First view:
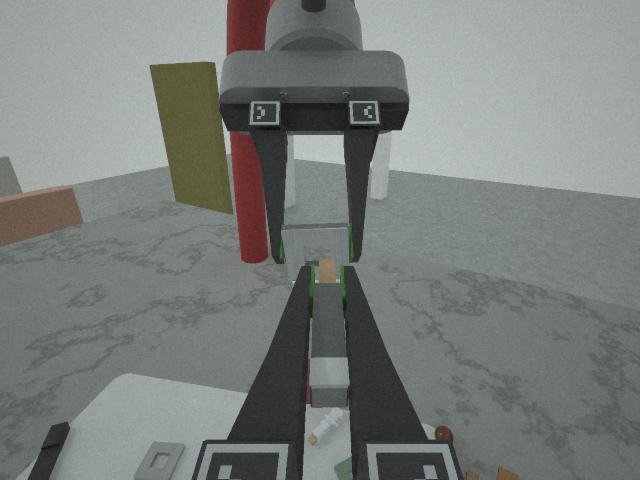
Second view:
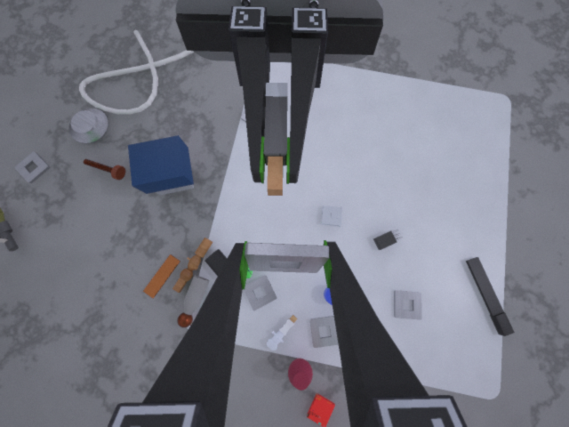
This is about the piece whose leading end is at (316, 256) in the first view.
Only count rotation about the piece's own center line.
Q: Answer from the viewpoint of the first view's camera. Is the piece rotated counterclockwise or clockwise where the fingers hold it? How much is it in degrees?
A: Counterclockwise, 3°

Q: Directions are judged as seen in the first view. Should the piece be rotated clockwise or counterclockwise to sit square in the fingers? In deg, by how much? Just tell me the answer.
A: Clockwise, 3°
